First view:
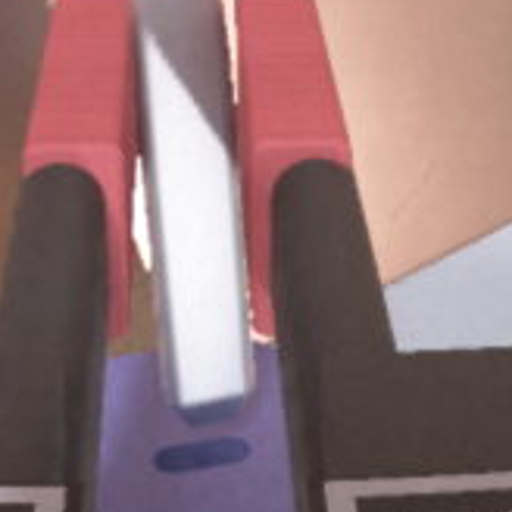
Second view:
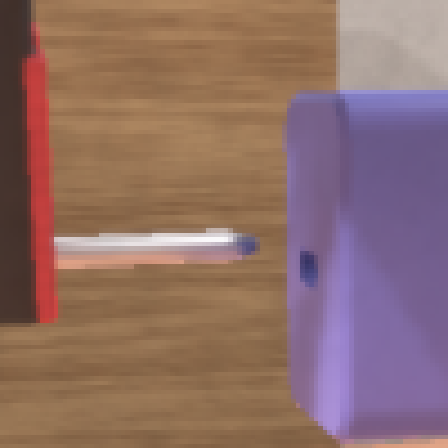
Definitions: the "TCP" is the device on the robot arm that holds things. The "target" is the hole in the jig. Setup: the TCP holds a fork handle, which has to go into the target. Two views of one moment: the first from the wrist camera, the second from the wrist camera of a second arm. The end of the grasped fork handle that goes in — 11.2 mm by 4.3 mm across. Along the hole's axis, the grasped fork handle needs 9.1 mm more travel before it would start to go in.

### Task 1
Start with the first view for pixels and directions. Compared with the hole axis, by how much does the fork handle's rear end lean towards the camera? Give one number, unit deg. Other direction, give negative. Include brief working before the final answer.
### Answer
If it were straight, the fork handle would be seen about 54° from end-on
It's seen about 53° from end-on
Its rear end leans 54 - 53 = 1° closer to the camera, so its leading end points farther from the camera
So: 1

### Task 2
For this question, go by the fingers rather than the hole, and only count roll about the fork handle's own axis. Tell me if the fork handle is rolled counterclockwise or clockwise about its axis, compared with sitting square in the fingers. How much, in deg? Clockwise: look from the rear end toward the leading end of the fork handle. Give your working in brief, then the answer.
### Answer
Across its leading end, its midline runs from (185, 421) to (238, 410)
Square in the fingers, that would run from (184, 418) to (239, 414)
So it's rolled about 13° counterclockwise
So: Counterclockwise, 13°

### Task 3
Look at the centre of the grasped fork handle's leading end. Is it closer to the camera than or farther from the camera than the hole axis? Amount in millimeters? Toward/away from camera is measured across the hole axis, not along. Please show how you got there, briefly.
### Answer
The first view: leading end at (212, 416), hole at (201, 454)
The second view: leading end at (253, 244), hole at (308, 268)
Let g be the gap along the axis, d the offset away from the first view's camera, and s the offset to the right in the first view
s ≈ 1.5 mm
In the first view it looks 4.7 mm out along the axis: 0.79 g + 0.61 d = 4.7
In the second view it looks -4.4 mm across the axis (down is positive): 0.95 d - 0.32 s = -4.4
Solving: g = 9.1 mm, d = -4.1 mm
So: Closer, 4.1 mm
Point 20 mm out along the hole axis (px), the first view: (194, 325)
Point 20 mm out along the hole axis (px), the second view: (191, 273)
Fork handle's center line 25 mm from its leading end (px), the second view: (104, 251)
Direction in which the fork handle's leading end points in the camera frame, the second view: [0.97, -0.08, 0.23]
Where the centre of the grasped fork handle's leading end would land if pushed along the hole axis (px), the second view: (306, 242)
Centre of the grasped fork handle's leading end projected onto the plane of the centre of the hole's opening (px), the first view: (215, 474)
